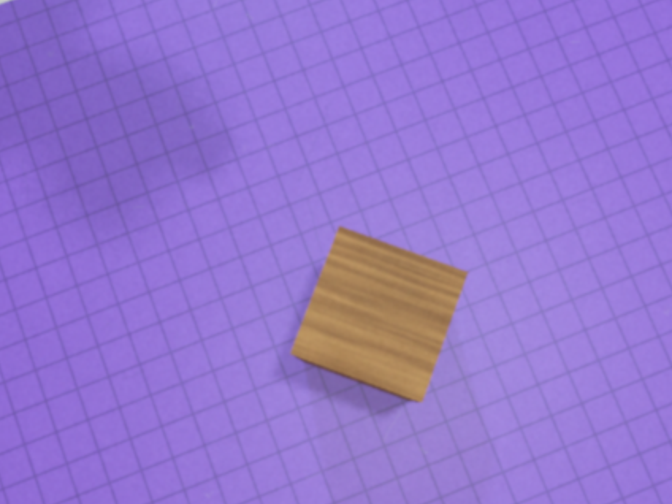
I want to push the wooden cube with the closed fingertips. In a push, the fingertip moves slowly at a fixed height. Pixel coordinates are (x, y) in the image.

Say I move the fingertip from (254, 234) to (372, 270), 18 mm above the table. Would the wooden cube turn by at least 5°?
Yes
